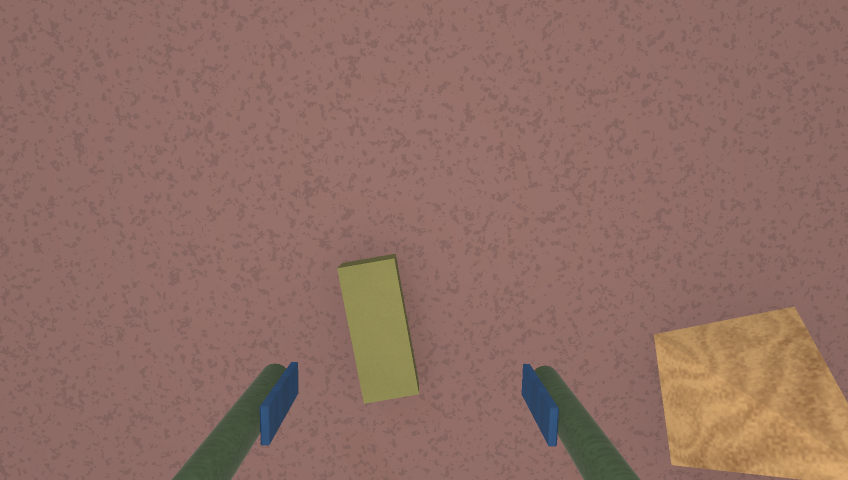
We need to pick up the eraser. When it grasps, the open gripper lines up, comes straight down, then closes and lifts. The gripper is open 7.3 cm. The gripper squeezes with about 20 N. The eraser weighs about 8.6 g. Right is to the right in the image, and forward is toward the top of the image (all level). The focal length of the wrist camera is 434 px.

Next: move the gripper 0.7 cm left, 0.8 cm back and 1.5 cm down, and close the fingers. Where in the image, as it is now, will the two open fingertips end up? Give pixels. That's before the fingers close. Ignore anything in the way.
(291, 382) and (492, 383)

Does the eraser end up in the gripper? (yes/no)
yes
